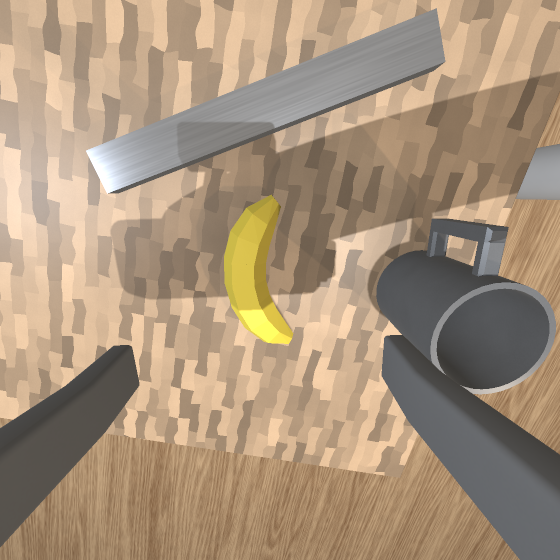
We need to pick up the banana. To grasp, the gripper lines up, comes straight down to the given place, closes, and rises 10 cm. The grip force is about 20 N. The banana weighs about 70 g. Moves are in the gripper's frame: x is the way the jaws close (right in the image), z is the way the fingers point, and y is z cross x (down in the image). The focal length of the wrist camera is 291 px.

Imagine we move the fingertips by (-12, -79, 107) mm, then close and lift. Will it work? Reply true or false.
false
